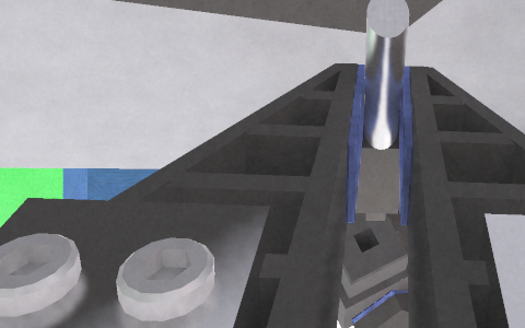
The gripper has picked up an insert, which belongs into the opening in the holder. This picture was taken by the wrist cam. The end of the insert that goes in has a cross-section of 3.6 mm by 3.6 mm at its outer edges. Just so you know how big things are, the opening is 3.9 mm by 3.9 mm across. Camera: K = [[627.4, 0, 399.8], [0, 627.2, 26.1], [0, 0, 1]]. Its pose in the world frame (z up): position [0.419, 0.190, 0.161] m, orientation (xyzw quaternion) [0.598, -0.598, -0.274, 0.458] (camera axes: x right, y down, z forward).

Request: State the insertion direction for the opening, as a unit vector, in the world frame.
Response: [-0.98, 0.02, 0.22]
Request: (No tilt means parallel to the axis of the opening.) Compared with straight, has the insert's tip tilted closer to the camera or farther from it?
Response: Closer to the camera.
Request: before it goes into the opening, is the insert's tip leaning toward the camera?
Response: yes
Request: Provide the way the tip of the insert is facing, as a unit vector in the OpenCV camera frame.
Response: [-0.06, 0.67, 0.74]
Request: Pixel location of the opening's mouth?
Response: (366, 239)
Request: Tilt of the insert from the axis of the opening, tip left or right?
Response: right
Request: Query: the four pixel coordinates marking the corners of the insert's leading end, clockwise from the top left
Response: (366, 203), (385, 203), (385, 221), (365, 221)
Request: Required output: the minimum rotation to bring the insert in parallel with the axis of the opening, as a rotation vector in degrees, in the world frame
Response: [-1, -3, -2]
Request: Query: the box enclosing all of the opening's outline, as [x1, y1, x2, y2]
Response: [353, 227, 379, 252]
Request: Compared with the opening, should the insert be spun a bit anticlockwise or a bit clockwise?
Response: anticlockwise
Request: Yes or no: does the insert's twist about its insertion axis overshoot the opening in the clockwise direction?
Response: Yes
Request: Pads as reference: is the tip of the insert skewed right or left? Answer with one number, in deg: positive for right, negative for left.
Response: -1
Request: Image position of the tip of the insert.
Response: (375, 212)
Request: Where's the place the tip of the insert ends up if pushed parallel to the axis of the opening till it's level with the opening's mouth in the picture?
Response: (370, 237)
